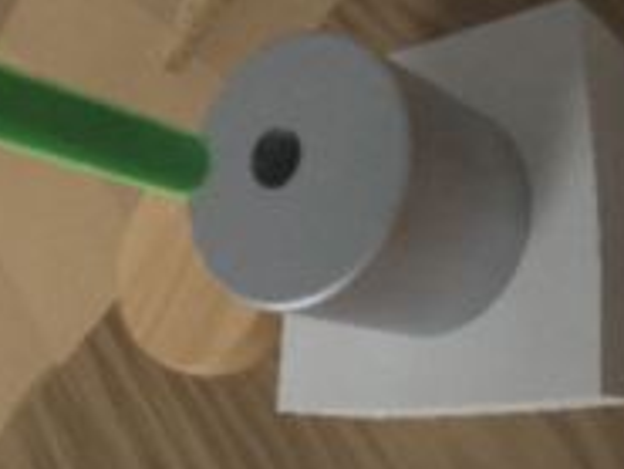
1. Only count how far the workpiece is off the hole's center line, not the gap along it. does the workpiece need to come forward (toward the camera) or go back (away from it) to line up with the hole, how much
back, 9 mm

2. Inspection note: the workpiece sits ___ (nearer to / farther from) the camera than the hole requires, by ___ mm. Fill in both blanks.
Nearer to, 9 mm

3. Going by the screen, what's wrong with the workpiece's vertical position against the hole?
It's low
